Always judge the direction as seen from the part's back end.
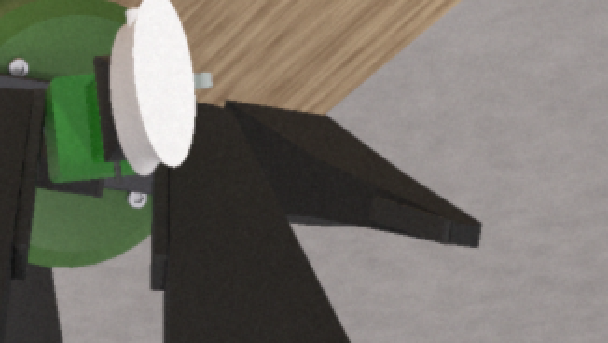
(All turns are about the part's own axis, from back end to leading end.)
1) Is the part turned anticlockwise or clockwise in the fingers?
anticlockwise
